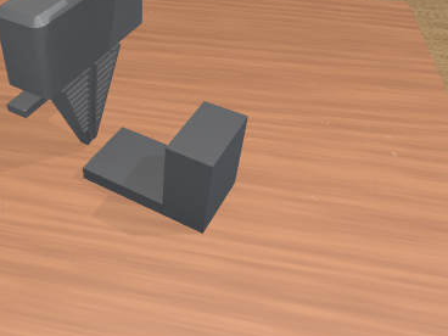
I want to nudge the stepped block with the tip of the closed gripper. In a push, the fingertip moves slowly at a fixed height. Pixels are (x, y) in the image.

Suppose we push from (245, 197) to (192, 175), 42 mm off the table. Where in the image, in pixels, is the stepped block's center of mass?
(185, 167)

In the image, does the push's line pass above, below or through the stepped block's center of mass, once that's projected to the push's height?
Below it

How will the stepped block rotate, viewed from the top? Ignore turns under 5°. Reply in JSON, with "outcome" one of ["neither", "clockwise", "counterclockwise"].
{"outcome": "clockwise"}
